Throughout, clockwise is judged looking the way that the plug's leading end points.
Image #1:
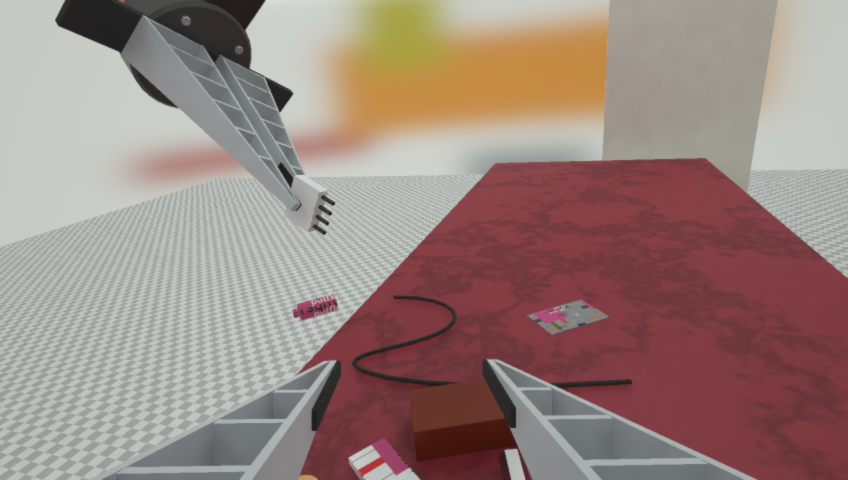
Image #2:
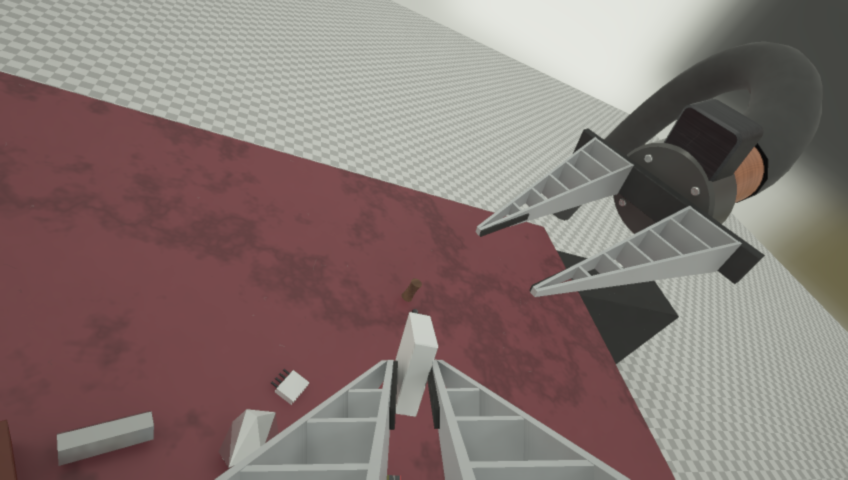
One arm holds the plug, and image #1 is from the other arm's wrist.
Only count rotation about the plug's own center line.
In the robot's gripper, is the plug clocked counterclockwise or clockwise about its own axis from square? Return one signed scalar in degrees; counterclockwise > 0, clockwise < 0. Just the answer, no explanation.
-14.6
